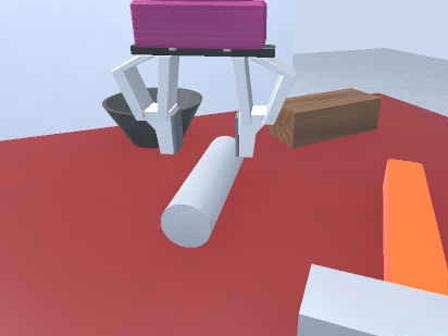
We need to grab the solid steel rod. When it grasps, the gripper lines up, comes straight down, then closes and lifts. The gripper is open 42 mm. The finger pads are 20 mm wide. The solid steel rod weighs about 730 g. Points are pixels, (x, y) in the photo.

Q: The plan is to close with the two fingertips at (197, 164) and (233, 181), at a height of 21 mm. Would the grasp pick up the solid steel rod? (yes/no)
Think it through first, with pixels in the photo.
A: Way in: a finger hits the solid steel rod at (205, 153).
Answer: no
